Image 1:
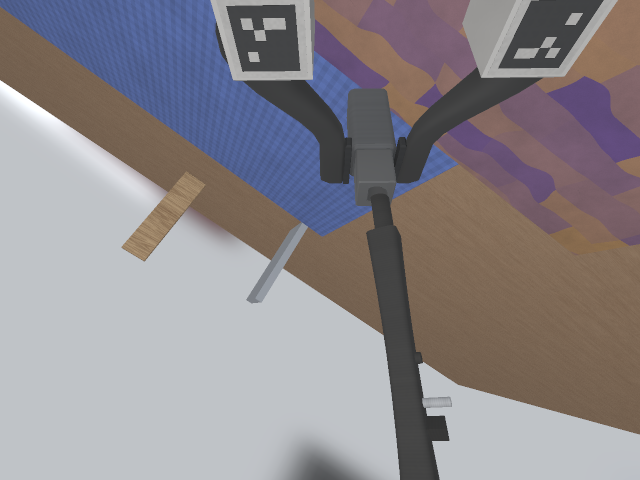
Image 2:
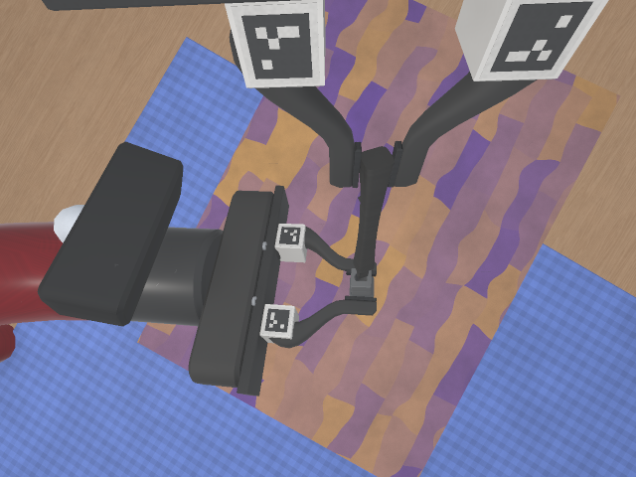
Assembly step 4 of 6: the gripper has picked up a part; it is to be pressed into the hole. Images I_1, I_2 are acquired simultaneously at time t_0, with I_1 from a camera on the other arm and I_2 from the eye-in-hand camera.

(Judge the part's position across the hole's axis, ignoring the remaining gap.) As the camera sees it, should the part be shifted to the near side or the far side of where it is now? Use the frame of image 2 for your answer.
the near side
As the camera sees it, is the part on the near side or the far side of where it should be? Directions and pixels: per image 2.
the far side
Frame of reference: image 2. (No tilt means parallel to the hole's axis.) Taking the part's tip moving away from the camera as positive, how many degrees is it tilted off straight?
-2°
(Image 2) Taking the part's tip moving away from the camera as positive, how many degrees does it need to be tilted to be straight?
2°
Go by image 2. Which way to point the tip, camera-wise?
Away from the camera.
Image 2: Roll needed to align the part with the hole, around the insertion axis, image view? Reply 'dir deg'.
cw 24
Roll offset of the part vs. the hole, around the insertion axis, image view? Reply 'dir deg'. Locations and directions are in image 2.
ccw 24
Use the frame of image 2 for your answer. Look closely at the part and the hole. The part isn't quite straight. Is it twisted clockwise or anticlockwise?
anticlockwise
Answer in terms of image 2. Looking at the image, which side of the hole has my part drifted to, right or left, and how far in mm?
Right, 0.8 mm
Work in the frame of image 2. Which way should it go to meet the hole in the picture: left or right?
Left
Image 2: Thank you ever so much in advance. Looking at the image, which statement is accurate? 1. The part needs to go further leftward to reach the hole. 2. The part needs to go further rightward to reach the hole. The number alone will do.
1
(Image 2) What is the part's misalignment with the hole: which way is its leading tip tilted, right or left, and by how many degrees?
Left, 5 degrees
